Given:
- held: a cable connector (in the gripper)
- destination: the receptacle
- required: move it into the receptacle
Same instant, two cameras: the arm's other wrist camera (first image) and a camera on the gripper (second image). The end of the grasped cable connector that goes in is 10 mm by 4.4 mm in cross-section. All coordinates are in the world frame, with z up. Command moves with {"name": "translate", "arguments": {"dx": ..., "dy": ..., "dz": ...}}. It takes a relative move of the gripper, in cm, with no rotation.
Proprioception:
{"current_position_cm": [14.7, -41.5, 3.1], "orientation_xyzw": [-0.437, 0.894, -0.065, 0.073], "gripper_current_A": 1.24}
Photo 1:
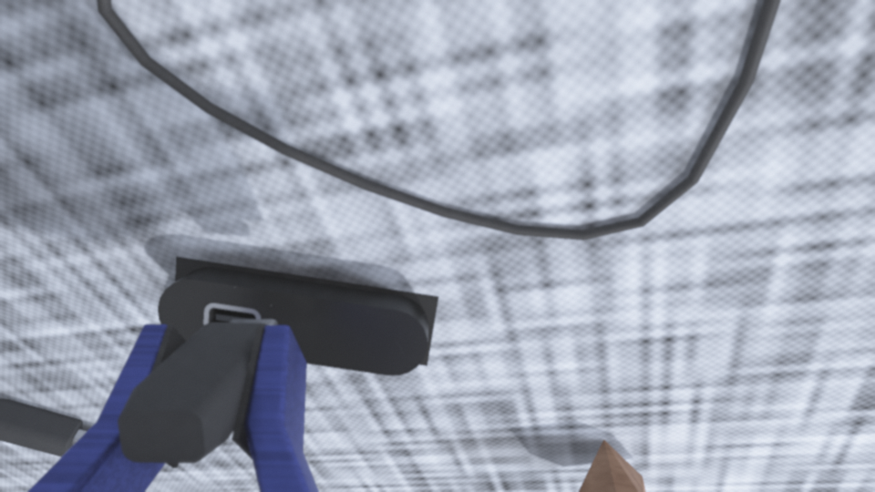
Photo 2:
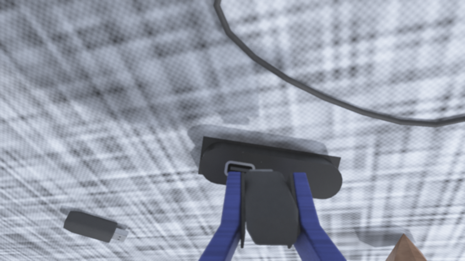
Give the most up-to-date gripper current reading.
1.24 A
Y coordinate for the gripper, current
-41.5
